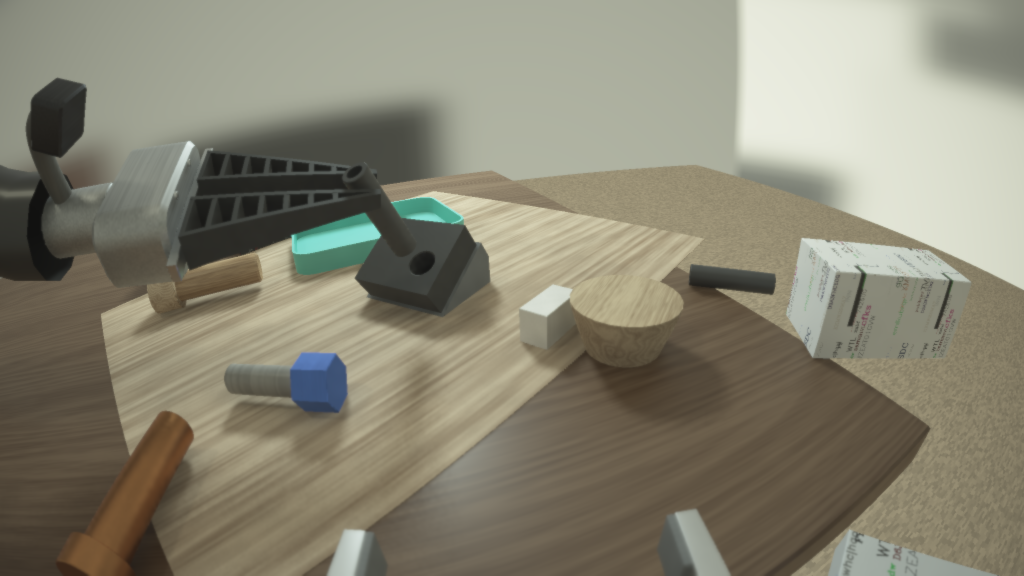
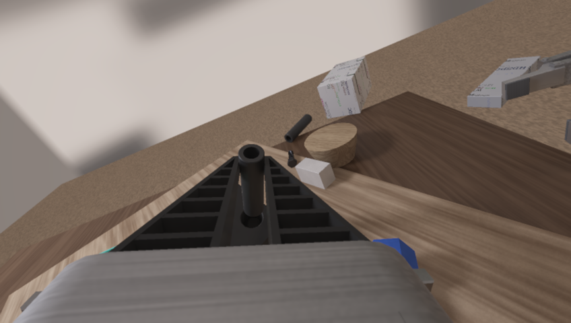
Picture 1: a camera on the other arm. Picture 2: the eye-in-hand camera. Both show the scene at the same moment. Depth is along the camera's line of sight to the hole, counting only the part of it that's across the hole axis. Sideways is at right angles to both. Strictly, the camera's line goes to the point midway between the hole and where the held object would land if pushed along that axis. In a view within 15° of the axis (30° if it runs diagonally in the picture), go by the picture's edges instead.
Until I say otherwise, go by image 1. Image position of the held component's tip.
(405, 246)

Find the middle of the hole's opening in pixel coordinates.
(421, 262)

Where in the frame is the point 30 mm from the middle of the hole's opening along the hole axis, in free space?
(402, 237)

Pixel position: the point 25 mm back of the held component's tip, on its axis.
(388, 222)

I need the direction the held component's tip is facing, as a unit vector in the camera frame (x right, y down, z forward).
[0.27, 0.56, 0.78]

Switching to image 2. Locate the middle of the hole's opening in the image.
(251, 217)

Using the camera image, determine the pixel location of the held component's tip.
(253, 207)

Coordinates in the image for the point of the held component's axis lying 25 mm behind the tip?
(252, 191)

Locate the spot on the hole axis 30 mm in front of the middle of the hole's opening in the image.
(250, 201)

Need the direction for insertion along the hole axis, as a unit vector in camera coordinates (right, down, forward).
[-0.08, 0.63, 0.78]

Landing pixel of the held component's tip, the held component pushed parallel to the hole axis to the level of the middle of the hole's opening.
(254, 219)

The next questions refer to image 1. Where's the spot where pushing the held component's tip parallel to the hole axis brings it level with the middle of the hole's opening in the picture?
(419, 266)

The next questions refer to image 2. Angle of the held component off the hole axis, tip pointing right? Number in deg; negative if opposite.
-0.1

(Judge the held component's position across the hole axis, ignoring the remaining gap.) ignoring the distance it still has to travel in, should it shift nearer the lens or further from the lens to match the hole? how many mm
further from the lens, 2 mm

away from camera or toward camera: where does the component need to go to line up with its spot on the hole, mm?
away from camera, 2 mm

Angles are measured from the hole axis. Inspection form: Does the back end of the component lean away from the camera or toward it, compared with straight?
The back end leans 2.0° away from the camera.

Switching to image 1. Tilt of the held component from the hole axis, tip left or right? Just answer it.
Left

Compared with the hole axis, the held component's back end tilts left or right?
Right
